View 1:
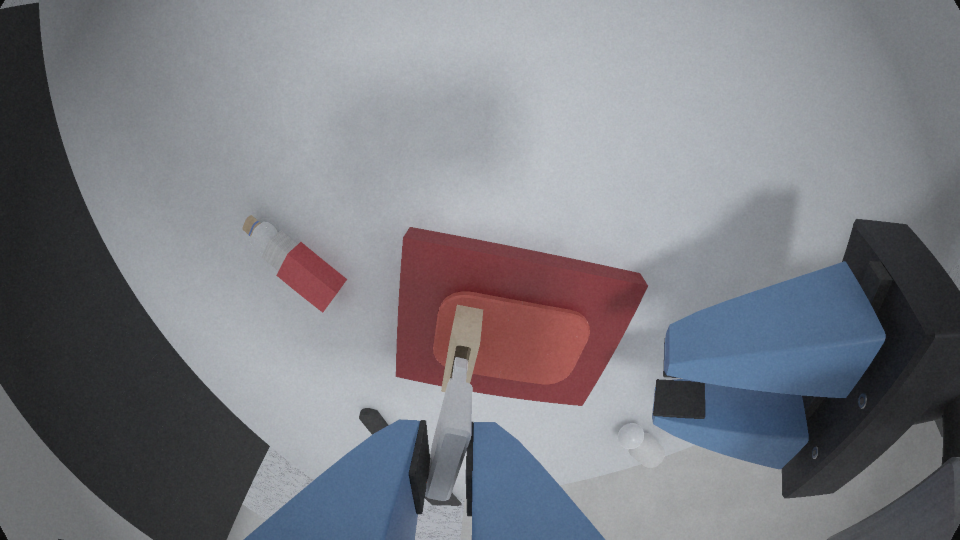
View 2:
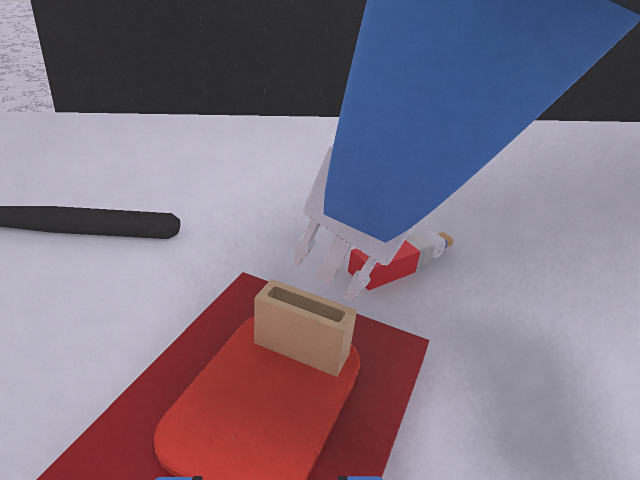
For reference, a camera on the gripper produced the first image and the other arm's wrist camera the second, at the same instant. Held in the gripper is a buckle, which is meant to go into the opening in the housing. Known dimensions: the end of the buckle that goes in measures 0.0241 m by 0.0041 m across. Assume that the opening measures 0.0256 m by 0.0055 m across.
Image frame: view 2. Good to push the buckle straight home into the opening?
Not yet. Tilt the buckle's rear end 15° left and 7° away from the camera, pivoting on its tip. Turn it 3° counterclockwise, as seen from its rear end. Shift the buckle 4.8 mm left and 0.8 mm away from the camera. Then push it straight in.
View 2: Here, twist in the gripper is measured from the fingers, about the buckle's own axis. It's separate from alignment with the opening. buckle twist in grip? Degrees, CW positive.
+14°
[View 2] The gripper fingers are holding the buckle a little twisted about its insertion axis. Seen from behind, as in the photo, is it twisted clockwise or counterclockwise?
Clockwise
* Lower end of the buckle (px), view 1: (454, 384)
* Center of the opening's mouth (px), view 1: (458, 369)
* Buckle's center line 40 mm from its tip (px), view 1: (445, 467)
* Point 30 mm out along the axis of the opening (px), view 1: (448, 435)
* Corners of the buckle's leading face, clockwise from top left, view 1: (455, 356), (467, 359), (453, 409), (442, 406)
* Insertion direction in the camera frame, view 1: [0.07, -0.49, 0.87]
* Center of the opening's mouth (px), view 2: (305, 303)
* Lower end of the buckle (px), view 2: (324, 277)
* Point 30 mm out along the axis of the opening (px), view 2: (313, 223)
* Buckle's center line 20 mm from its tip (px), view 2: (349, 230)
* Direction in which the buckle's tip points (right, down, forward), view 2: [-0.34, 0.70, 0.63]
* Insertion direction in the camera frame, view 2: [-0.09, 0.82, 0.56]
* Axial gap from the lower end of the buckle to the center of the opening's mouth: 11.7 mm
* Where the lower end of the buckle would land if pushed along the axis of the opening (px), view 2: (320, 307)
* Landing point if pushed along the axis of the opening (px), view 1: (458, 360)
